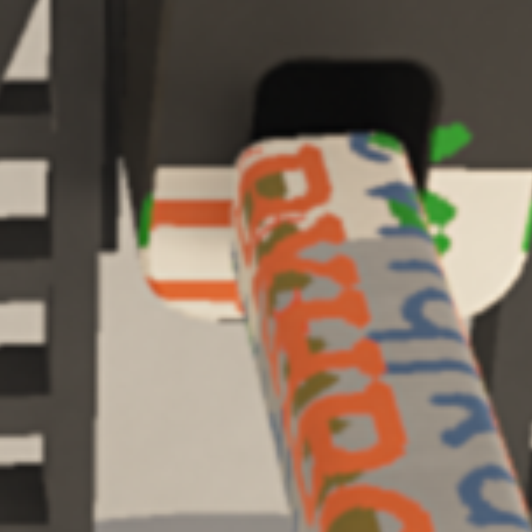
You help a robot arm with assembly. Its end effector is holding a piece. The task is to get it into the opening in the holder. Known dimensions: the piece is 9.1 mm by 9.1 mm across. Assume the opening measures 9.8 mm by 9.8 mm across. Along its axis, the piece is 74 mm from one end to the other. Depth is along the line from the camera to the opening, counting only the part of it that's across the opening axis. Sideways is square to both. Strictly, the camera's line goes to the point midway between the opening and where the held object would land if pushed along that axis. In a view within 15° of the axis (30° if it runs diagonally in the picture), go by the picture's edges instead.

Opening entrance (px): (338, 145)
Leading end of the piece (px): (316, 210)
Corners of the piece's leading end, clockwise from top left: (235, 143), (406, 131), (394, 275), (230, 286)
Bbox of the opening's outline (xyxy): [240, 63, 441, 225]
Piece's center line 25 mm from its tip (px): (393, 481)
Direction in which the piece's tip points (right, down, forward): [0.02, -0.65, 0.76]
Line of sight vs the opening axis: 28.3 deg
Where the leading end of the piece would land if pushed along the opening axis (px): (308, 184)

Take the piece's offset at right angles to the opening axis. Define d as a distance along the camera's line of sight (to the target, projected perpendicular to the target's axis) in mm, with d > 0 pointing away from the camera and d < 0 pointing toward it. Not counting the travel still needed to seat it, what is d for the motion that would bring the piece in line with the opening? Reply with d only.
-1.7

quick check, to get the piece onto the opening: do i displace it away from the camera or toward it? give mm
toward the camera, 1.7 mm

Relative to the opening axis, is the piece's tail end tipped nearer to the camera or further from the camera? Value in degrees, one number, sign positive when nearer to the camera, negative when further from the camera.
-3.1

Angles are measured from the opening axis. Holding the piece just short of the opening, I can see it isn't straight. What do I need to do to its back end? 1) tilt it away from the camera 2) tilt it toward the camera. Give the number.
2

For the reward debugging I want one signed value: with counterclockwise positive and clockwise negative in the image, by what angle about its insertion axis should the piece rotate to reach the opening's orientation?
-4.7°
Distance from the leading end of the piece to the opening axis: 2.8 mm
